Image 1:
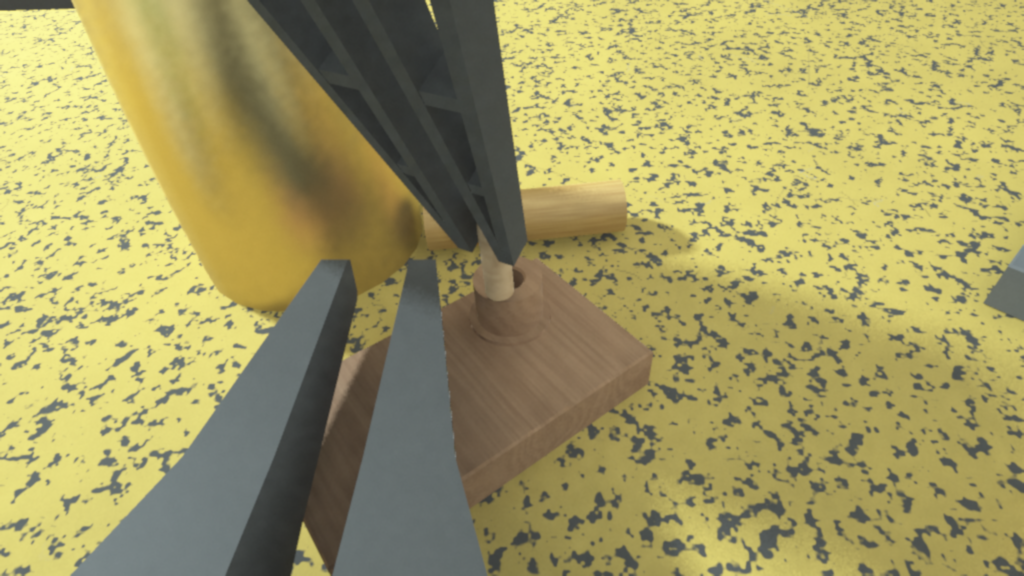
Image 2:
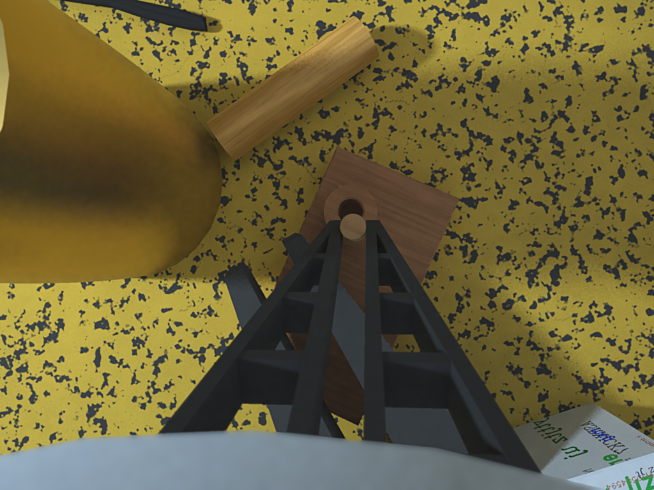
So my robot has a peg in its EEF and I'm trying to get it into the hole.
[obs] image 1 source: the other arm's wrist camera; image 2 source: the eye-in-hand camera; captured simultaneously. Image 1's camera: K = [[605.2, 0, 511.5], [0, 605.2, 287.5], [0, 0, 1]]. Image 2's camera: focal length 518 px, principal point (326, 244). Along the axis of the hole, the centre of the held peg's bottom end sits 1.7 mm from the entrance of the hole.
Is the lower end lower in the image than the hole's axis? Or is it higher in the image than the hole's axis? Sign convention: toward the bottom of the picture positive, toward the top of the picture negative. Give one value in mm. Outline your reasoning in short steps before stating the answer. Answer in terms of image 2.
Lower end at (355, 230), hole at (350, 211)
Gap along the axis ≈ 1.7 mm
Pushed straight in, it lands at (355, 231)
Its miss has a component of 19.9 px toward the bottom of the picture
Scale that way ≈ 3.17 px/mm
Offset = 19.9 / 3.17 = 6.3 mm
So: 6.3

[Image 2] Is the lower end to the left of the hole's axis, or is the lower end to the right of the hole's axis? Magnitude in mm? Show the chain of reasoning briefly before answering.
Lower end at (355, 230), hole at (350, 211)
Gap along the axis ≈ 1.7 mm
Pushed straight in, it lands at (355, 231)
Its miss has a component of 5.4 px to the right
Scale that way ≈ 3.19 px/mm
Offset = 5.4 / 3.19 = 1.7 mm
So: right, 1.7 mm
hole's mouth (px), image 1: (507, 277)
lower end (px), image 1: (499, 290)
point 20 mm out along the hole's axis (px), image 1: (502, 210)
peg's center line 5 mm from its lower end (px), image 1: (497, 274)
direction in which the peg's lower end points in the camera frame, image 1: [0.07, 0.72, 0.70]
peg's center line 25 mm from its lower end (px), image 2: (353, 227)
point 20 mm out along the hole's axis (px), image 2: (348, 204)
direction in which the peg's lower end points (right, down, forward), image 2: [0.08, 0.01, 1.00]
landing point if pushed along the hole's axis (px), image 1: (500, 296)
